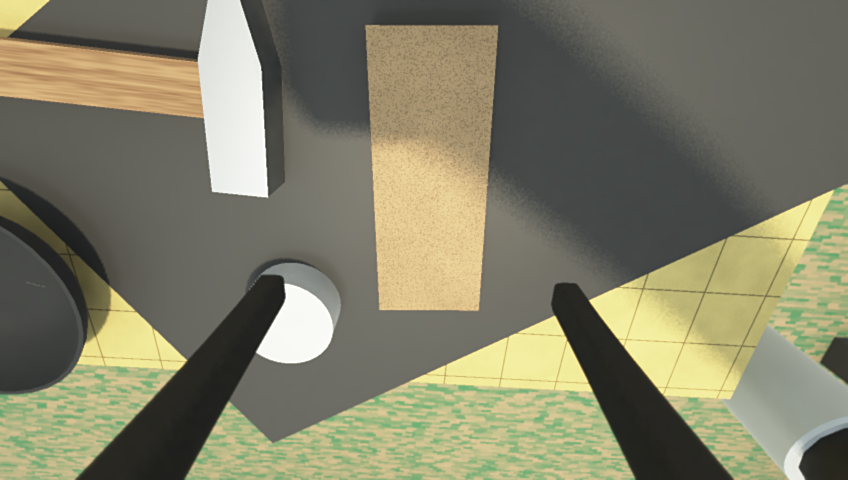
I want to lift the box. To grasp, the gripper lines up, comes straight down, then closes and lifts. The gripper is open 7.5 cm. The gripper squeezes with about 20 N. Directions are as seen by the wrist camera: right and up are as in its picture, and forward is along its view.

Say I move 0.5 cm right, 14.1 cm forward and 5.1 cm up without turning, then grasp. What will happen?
It's held firmly, and lifts cleanly.
